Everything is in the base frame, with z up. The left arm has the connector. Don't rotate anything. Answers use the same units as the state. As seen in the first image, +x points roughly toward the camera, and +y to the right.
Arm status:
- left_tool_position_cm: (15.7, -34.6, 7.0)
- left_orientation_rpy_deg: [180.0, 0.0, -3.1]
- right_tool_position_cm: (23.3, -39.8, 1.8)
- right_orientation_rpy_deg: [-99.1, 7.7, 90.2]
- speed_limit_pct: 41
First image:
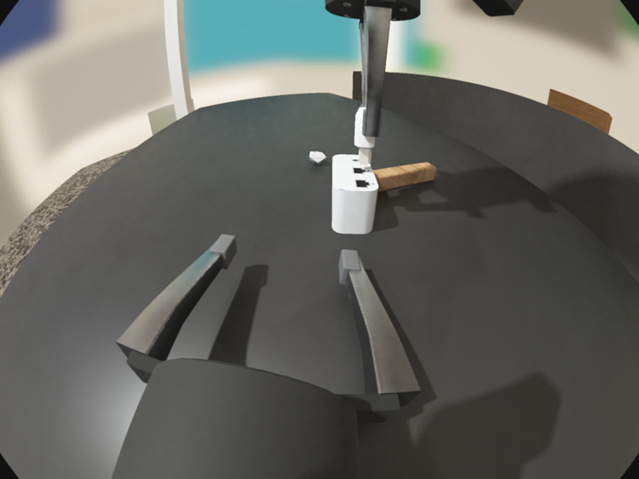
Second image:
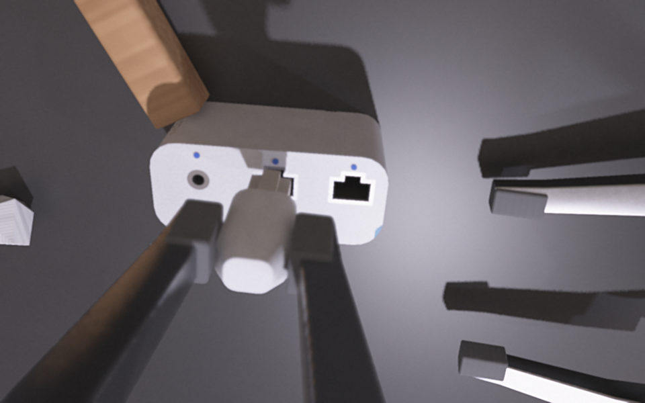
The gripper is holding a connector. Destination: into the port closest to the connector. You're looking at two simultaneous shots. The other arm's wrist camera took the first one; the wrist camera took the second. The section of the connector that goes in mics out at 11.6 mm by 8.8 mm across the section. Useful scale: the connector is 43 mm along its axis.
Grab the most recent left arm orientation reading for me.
[180.0, 0.0, -3.1]
